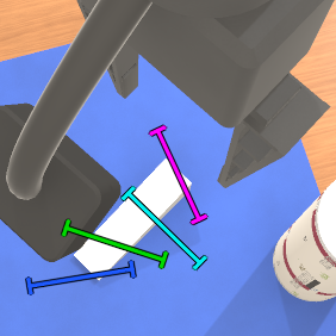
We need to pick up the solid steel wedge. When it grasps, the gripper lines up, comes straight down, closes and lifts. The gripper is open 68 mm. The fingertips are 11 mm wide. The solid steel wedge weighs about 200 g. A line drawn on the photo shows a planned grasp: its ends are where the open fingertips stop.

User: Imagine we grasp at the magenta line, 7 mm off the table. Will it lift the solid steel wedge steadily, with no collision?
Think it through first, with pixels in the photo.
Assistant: Open fingertips: (157, 130) and (199, 219)
Way in: clear.
The fingers overlap it by 14 mm from their tips.
They only catch its edge, so the first finger pushes it aside.
Answer: No.
